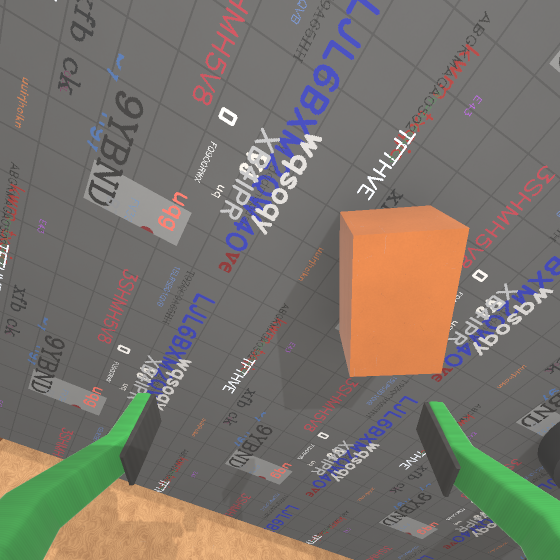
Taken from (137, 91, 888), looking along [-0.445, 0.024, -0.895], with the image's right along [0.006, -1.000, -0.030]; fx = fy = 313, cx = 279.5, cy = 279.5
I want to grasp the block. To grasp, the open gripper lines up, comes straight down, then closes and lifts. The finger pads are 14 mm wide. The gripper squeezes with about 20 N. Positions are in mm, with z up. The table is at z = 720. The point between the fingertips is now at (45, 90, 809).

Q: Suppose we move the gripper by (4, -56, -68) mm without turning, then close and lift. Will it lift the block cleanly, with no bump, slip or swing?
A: Yes

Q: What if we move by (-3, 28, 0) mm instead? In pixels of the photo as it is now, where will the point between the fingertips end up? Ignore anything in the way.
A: (212, 416)

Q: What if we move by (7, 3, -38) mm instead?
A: (282, 333)

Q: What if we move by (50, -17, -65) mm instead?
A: (326, 223)
